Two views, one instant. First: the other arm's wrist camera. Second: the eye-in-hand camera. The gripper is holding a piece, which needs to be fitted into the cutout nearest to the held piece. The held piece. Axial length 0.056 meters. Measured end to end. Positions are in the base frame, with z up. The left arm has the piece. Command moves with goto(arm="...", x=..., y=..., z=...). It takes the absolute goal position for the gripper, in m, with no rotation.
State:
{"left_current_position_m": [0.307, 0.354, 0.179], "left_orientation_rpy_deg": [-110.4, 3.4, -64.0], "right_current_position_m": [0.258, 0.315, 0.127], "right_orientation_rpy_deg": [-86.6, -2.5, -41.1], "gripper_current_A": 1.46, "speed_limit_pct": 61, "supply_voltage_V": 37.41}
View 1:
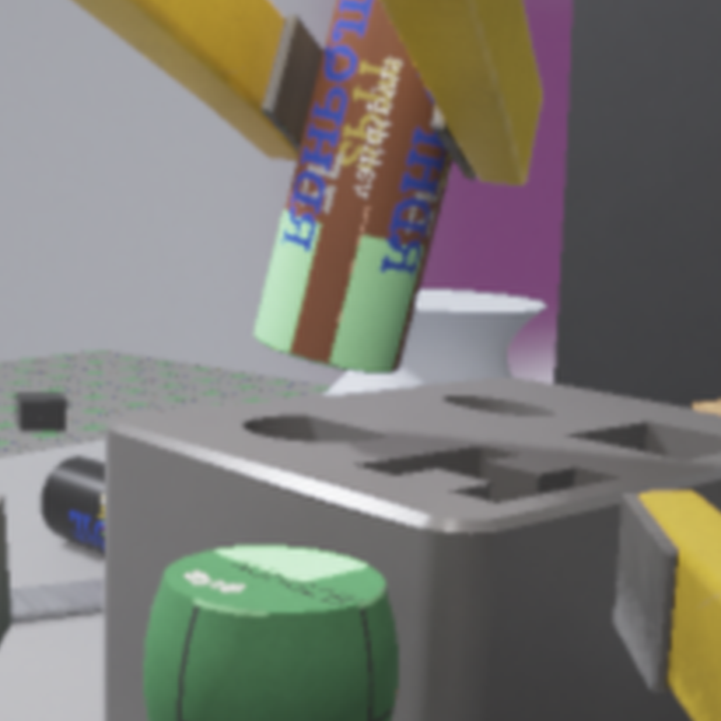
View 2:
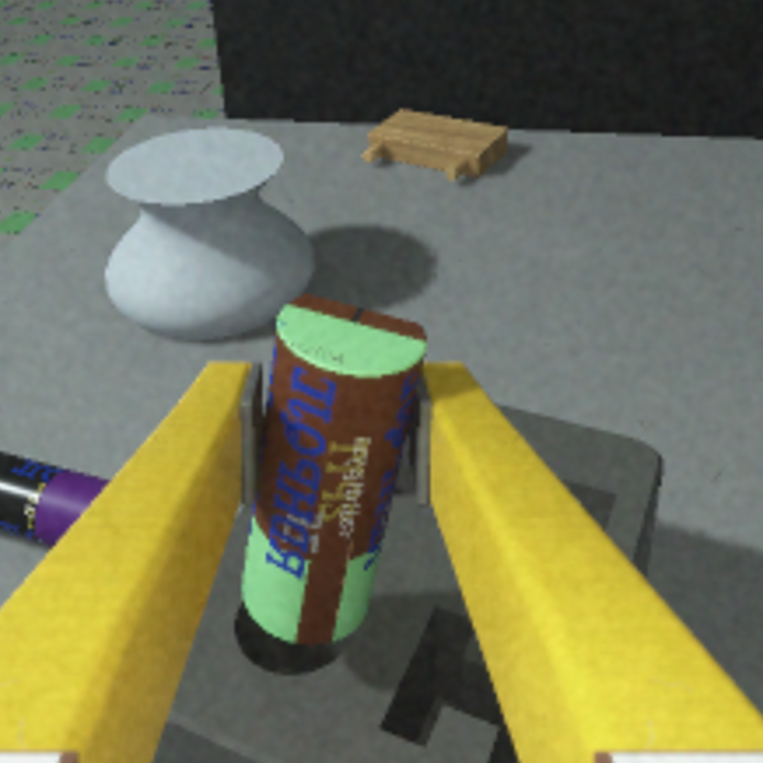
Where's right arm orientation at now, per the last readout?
[-86.6, -2.5, -41.1]
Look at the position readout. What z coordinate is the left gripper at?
0.179 m
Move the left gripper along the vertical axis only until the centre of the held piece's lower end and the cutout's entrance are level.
goto(arm="left", x=0.307, y=0.354, z=0.166)
